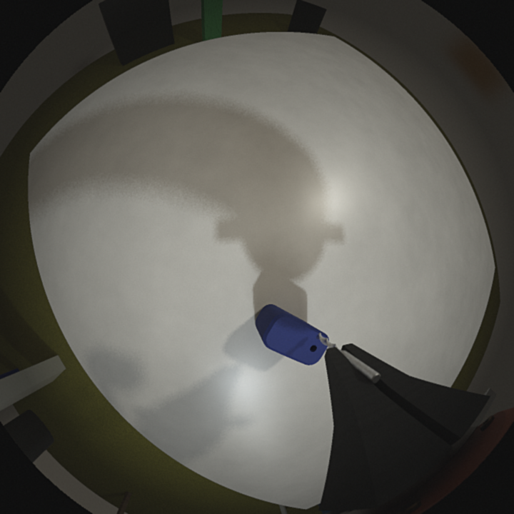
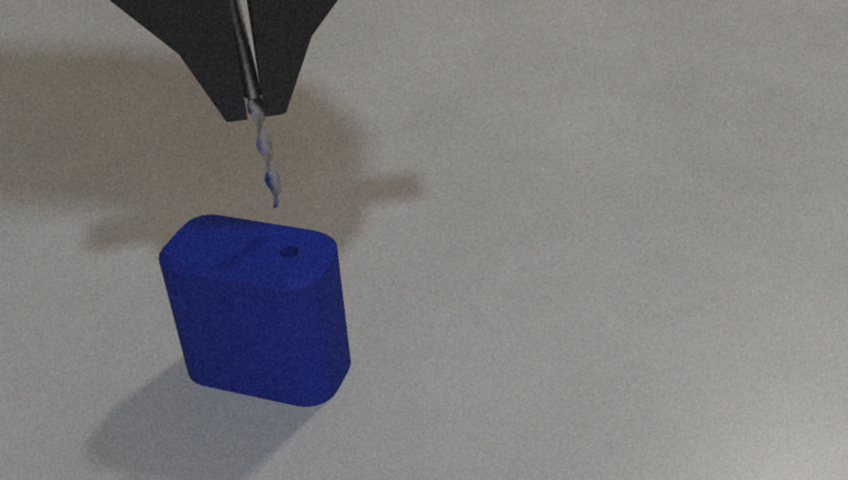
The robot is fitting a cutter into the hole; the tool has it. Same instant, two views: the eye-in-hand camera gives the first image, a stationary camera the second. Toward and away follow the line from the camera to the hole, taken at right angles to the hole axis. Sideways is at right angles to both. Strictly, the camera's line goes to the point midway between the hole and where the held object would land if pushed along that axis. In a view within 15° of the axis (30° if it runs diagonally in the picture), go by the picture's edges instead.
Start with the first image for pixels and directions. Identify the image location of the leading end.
(318, 335)
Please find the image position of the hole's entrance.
(313, 348)
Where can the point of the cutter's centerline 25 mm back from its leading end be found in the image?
(339, 351)
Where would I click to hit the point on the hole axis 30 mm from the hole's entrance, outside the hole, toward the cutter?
(338, 369)
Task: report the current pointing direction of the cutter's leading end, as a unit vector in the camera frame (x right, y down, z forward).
[-0.07, 0.10, 0.99]
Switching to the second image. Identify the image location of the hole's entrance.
(288, 252)
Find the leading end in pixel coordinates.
(278, 203)
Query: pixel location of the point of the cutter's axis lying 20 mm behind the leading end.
(261, 130)
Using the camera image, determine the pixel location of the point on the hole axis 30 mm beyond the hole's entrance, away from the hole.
(271, 139)
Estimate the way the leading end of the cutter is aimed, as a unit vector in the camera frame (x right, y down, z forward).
[0.10, 0.80, 0.60]
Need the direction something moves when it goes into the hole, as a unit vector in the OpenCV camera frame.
[0.04, 0.81, 0.59]
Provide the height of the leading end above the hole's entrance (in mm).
6.9 mm
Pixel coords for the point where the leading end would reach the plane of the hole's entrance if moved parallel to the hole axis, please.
(281, 227)
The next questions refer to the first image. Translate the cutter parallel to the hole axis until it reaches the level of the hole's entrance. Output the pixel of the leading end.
(313, 332)
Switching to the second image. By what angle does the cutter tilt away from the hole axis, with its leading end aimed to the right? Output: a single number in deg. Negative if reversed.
3
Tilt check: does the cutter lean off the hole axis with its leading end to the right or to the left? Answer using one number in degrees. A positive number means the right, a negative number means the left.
3
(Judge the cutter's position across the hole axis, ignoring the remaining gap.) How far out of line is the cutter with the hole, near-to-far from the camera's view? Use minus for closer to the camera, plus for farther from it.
+10.4 mm
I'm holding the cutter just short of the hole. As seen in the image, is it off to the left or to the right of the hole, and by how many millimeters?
To the left, 0.7 mm
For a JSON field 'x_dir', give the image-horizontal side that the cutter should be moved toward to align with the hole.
right
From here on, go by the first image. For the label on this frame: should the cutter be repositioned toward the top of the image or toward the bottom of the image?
Bottom
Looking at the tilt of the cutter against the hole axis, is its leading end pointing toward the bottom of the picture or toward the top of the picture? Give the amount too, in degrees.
up, 2°
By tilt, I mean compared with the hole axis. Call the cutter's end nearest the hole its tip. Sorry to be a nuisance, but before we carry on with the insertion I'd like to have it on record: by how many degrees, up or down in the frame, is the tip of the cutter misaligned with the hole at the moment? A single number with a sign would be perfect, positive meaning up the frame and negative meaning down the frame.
+2°
